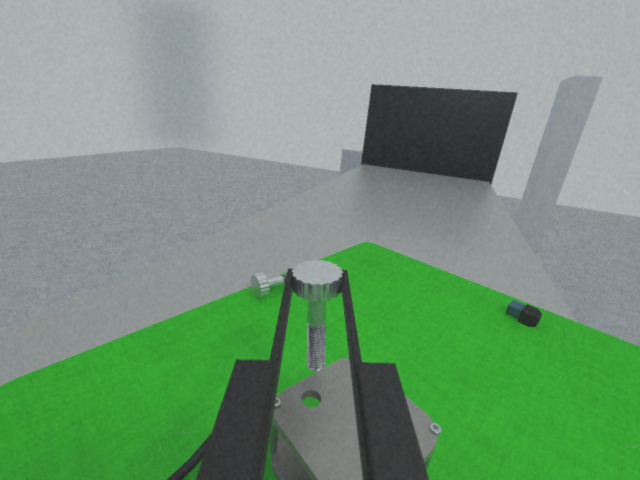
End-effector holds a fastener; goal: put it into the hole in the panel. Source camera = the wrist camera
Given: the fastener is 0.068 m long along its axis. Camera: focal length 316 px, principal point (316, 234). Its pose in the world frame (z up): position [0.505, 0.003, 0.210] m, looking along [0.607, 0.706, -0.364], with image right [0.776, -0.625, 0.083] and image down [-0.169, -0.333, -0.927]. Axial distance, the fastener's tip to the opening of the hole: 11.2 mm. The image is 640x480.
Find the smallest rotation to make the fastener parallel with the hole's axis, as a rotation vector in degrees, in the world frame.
[2, 4, 0]
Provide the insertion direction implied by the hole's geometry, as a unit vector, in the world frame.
[0.00, 0.00, -1.00]
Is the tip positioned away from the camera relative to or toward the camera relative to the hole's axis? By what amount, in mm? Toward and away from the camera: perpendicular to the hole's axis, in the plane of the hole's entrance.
16.4 mm away
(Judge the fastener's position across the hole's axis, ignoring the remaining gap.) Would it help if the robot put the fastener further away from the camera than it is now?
No
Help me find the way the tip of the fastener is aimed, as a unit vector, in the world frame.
[0.06, -0.03, -1.00]
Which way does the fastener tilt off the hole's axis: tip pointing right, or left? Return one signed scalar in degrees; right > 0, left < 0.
4
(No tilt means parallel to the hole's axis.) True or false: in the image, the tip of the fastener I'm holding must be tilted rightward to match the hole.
False
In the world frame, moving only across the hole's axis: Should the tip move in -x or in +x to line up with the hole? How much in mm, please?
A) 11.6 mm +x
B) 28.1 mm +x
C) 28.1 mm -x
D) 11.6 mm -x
D
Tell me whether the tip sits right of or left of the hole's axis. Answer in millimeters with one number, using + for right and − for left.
0.5
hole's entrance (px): (311, 398)
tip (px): (315, 364)
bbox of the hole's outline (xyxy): [301, 390, 321, 407]
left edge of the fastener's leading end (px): (306, 363)
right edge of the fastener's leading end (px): (324, 365)
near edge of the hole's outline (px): (310, 407)
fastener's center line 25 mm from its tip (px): (316, 333)
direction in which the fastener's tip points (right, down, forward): [-0.01, 0.93, 0.38]
